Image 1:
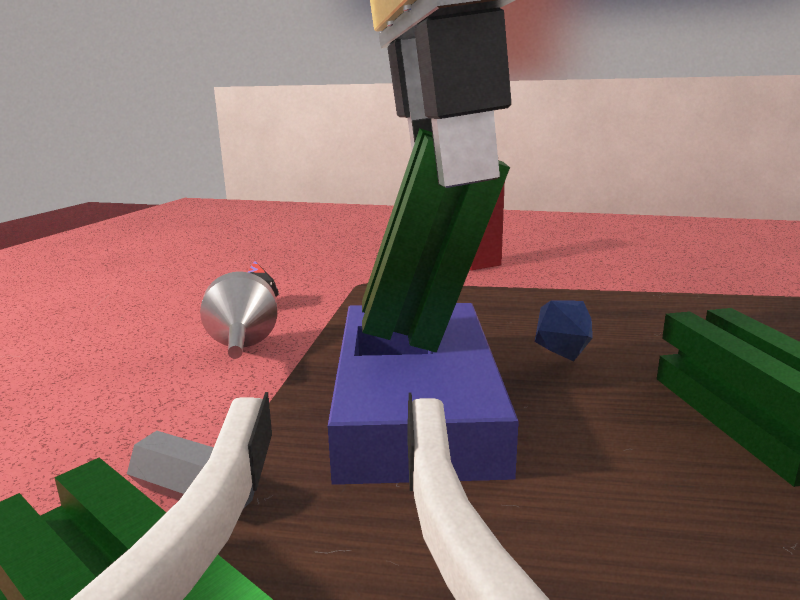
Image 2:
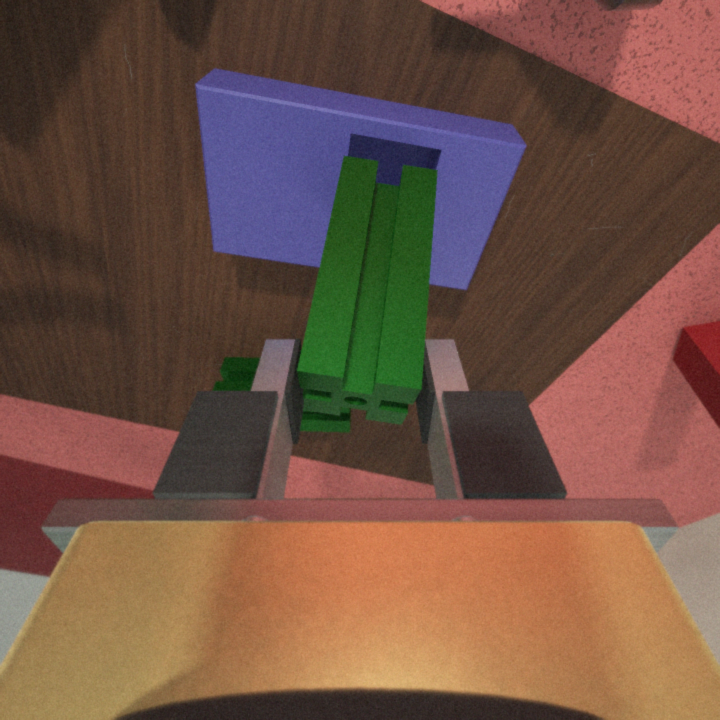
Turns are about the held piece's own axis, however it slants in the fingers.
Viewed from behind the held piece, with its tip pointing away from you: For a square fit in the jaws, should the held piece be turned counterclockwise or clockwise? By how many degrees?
counterclockwise, 4.0 degrees
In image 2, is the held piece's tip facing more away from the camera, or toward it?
away
